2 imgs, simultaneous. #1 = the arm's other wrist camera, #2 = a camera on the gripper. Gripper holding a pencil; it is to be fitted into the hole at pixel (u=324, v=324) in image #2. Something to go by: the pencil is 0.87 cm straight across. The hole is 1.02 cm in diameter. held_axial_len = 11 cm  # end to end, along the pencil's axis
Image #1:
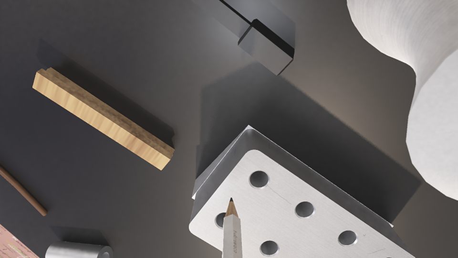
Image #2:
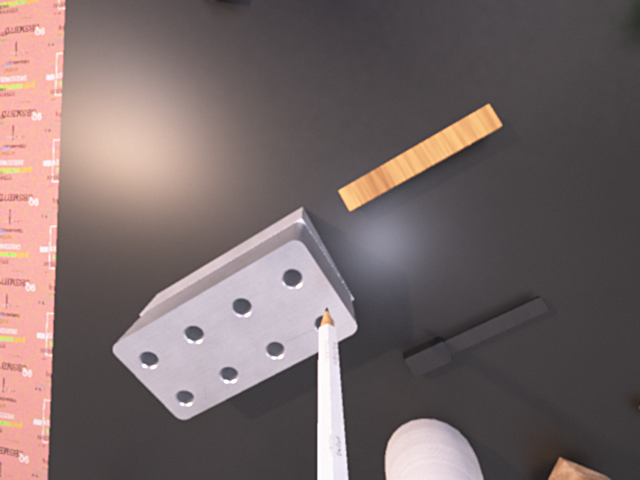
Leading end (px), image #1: [231, 198]
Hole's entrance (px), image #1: [259, 179]
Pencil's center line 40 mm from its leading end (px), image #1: [232, 252]
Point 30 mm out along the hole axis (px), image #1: [264, 211]
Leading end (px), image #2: [326, 308]
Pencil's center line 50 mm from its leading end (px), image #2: [329, 381]
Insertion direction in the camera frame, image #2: [-0.01, -0.32, 0.95]
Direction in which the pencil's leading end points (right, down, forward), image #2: [0.00, -0.33, 0.95]
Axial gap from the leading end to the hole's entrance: 0.98 cm
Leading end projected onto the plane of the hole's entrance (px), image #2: [326, 298]
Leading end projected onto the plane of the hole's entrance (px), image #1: [231, 188]

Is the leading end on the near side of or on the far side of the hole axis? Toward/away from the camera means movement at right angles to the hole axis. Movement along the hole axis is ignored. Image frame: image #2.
Near side

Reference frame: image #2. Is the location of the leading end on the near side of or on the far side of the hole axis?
Near side

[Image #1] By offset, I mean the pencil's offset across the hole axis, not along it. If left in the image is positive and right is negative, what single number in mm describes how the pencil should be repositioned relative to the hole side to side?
-15.4 mm

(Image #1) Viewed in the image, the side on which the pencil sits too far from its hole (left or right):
Left

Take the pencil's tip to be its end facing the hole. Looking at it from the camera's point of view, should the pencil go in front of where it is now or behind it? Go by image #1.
front

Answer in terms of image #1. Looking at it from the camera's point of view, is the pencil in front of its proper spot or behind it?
behind
